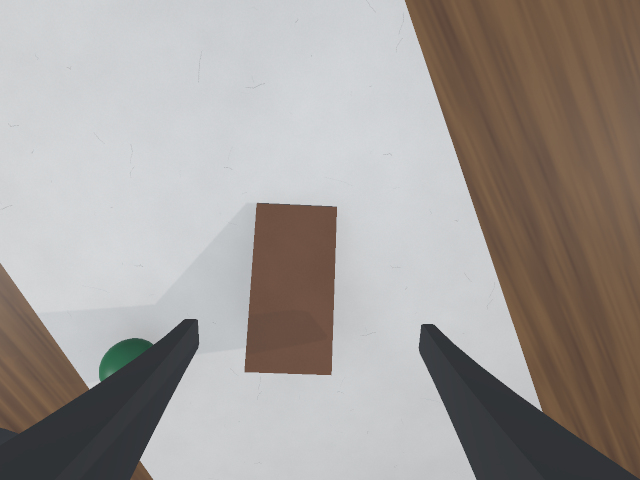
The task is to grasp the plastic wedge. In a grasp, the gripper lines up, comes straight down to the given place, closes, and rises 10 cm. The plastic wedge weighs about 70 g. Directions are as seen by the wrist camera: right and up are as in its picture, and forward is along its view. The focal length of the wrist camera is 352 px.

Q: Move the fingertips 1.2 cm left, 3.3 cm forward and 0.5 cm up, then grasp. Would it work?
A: Yes
